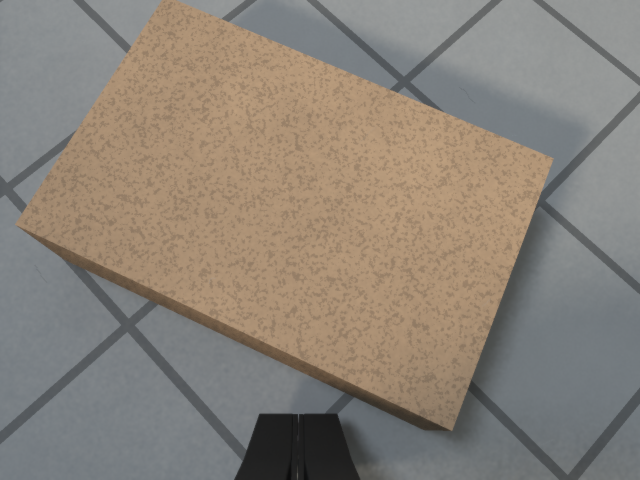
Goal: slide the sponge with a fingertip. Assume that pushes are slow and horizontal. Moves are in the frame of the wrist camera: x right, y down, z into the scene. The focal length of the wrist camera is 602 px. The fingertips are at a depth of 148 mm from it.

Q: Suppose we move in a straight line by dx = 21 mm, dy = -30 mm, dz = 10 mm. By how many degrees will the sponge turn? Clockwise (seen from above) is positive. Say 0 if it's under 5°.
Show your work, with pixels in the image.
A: The push goes from [298, 446] to [378, 319].
In the image, it goes mostly up.
The center of mass is at [293, 212]. Projected to the push's height, it's at [294, 220].
The push's line passes right of the center of mass.
Pushing up, right of the center of mass, turns it counterclockwise.
Answer: -21
